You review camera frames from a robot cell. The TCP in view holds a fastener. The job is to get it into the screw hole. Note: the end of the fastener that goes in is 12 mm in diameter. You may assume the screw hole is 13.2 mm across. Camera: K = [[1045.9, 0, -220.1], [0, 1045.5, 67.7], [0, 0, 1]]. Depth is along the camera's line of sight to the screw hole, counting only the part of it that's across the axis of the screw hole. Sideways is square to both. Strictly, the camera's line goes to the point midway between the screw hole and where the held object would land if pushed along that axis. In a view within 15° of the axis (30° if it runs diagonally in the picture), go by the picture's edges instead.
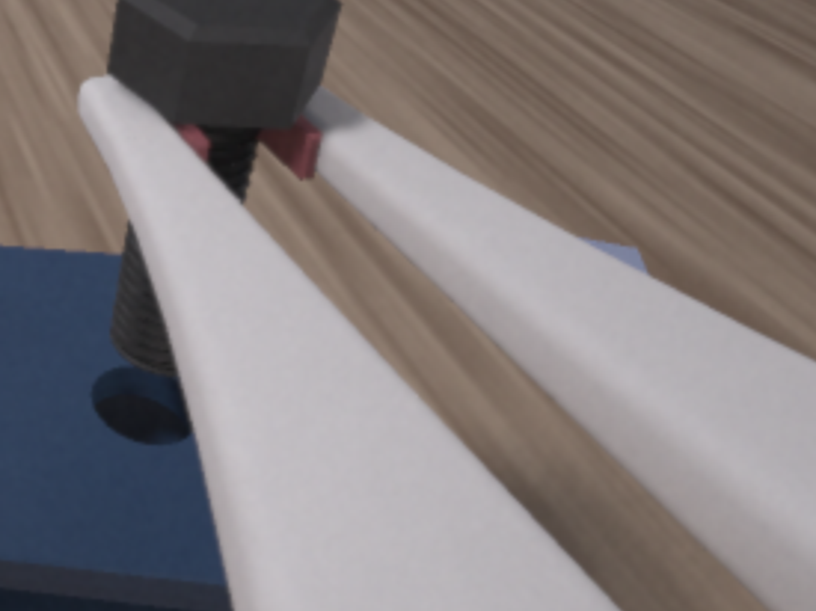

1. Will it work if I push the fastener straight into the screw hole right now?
Yes. It's lined up and straight, so slide it straight in.
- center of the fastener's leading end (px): [157, 342]
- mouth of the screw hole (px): [144, 404]
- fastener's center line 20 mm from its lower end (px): [184, 214]
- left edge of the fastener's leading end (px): [110, 329]
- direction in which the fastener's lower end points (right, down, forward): [0.03, 0.86, 0.50]
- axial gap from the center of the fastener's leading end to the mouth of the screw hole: 10.5 mm
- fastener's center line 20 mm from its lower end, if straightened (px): [184, 214]
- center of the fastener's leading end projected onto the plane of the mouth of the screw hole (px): [145, 402]
